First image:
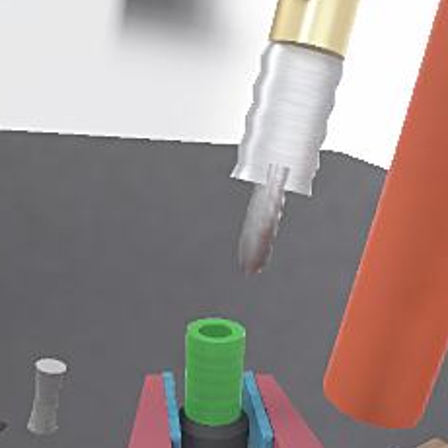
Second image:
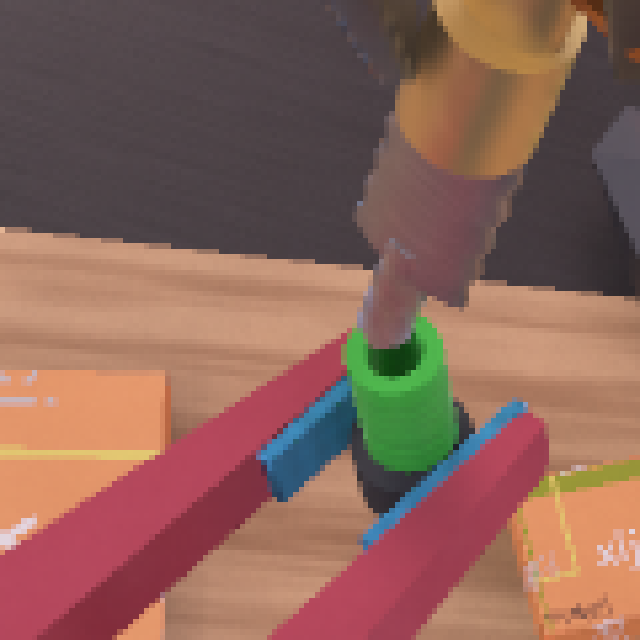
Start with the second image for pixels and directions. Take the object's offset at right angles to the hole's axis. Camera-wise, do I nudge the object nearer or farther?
farther
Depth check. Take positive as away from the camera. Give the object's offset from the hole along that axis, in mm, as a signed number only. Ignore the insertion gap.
-5.4
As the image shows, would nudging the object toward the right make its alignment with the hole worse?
No
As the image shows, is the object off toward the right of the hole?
No
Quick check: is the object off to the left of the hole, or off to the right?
It's off to the left.
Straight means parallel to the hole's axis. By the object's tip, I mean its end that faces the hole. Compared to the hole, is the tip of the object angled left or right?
Left.
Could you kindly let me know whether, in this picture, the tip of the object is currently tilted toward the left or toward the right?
The tip is tilted toward the left.
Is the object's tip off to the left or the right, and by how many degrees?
The left, 18°
